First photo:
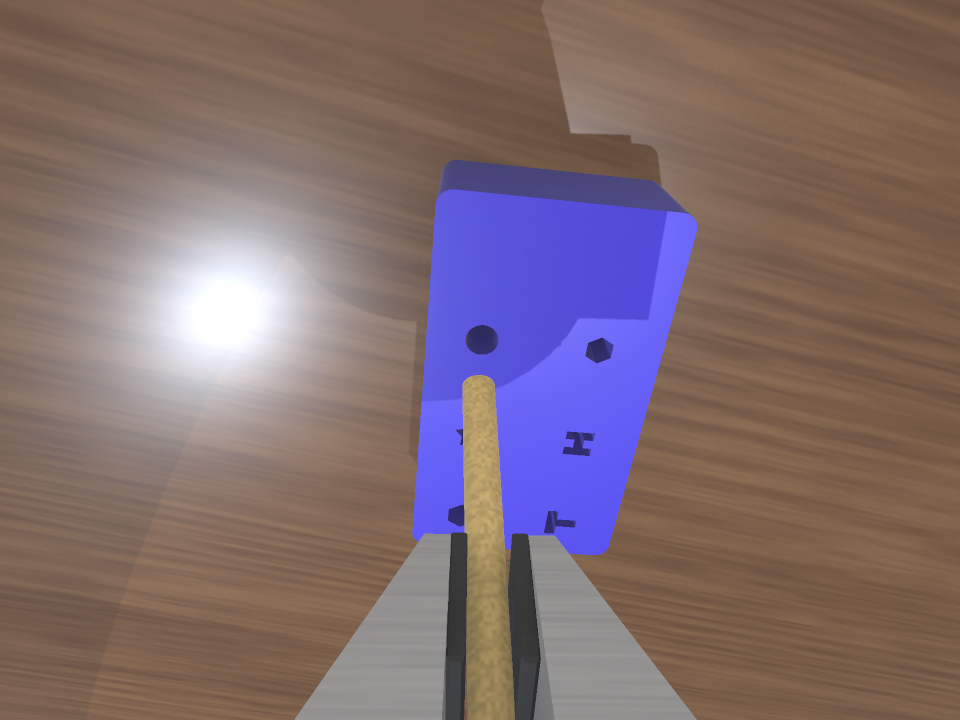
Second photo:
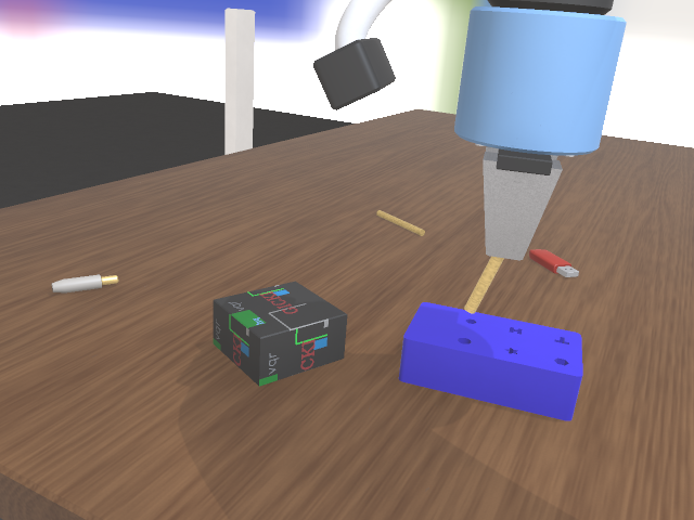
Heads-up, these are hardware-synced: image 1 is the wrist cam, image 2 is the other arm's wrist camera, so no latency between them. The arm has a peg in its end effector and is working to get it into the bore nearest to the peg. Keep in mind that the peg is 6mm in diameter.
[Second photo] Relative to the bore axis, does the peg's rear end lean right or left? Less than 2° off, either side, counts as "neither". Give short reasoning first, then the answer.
Leading end at (469, 310)
30 mm back along its center line: (495, 260)
If it were straight, that would be at (478, 256)
The difference has a component of 18.4 px right
At about 2.06 px/mm, that's 18.4 / 2.06 = 8.9 mm
Its rear end leans asin(8.9 / 30) = 17° that way, so its leading end points left
=> right

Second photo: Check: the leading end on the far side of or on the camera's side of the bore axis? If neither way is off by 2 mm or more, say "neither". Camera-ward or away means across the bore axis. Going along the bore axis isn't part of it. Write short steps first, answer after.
The second photo: leading end at (469, 310), bore at (464, 340)
The first photo: leading end at (478, 385), bore at (482, 340)
Let g be the gap along the axis, d the offset away from the second photo's camera, and s the offset to the right in the second photo
s ≈ 0.1 mm
In the second photo it looks 15.8 mm out along the axis: 0.89 g + 0.46 d = 15.8
In the first photo it looks -0.9 mm across the axis (right is positive): 1.0 d - 0.05 s = -0.9
Solving: g = 18.2 mm, d = -0.9 mm
=> neither

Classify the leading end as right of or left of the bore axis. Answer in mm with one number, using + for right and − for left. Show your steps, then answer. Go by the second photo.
Leading end at (469, 310), bore at (464, 340)
Gap along the axis ≈ 18.2 mm
Pushed straight in, it lands at (464, 341)
Its miss has a component of 0.2 px right
Scale that way ≈ 1.94 px/mm
Offset = 0.2 / 1.94 = 0.1 mm
=> +0.1
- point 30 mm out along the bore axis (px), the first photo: (484, 422)
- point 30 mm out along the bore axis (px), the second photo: (472, 288)
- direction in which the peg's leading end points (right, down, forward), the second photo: [-0.37, 0.85, 0.38]
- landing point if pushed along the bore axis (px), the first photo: (478, 340)

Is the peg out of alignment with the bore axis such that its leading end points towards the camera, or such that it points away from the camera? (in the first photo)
towards

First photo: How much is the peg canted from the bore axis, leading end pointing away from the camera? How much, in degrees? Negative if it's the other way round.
-17

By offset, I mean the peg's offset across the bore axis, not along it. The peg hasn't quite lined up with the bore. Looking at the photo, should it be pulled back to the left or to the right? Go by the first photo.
It should be pulled back to the right.

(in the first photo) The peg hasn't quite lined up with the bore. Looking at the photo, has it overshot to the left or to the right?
It has overshot to the left.
